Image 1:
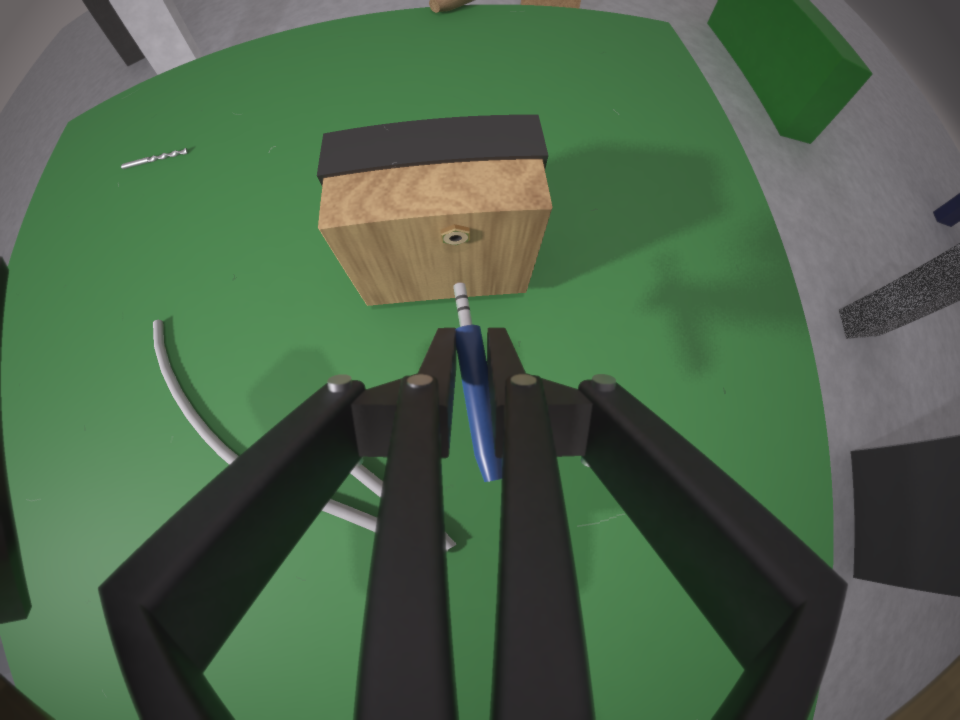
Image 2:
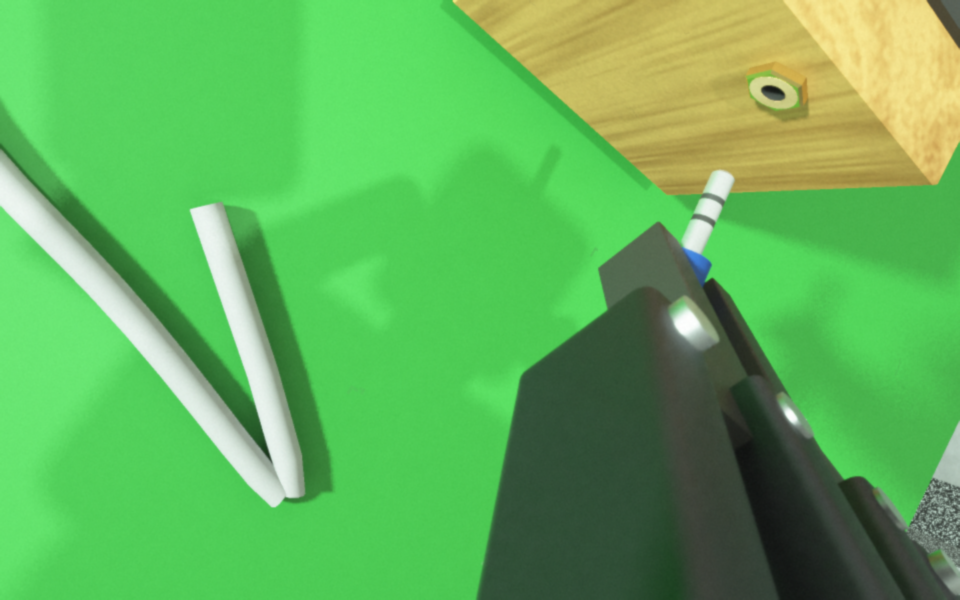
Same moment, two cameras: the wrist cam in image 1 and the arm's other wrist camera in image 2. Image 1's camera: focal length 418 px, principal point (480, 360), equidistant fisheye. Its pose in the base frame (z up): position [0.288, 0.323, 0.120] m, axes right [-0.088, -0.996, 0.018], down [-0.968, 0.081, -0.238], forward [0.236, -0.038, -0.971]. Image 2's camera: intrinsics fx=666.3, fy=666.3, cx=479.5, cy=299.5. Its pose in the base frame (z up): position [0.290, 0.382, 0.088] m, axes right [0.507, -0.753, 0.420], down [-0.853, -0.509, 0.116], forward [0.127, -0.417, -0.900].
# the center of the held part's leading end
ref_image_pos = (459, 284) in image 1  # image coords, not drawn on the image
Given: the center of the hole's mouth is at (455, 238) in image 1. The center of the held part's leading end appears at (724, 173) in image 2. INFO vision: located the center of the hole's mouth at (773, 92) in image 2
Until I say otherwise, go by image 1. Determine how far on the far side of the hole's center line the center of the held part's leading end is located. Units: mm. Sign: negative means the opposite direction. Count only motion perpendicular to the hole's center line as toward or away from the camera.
+1
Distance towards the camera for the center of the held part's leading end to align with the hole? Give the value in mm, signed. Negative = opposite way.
+1
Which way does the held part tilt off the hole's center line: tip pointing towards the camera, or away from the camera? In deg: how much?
1° away
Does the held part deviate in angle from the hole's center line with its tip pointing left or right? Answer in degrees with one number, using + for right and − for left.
-5
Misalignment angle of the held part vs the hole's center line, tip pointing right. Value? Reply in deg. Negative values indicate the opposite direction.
-5
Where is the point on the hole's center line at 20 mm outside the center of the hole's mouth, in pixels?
(460, 299)
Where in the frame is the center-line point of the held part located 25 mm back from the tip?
(473, 368)
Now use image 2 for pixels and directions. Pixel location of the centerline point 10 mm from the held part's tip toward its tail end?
(698, 232)
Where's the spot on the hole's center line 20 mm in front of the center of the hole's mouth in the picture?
(712, 202)
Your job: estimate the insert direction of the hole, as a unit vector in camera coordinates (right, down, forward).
[0.51, -0.85, 0.13]
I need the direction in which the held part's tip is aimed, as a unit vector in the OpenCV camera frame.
[0.43, -0.90, 0.11]
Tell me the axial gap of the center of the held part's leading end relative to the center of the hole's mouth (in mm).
15
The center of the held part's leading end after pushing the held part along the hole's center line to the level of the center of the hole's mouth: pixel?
(768, 93)
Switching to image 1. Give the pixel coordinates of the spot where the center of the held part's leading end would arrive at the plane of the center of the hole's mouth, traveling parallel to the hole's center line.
(455, 239)
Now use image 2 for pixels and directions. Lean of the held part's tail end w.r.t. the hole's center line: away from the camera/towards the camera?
Away
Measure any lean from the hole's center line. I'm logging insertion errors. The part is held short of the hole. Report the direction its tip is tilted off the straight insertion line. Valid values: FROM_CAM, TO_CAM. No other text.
TO_CAM
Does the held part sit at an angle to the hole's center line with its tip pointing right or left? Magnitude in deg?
5° left
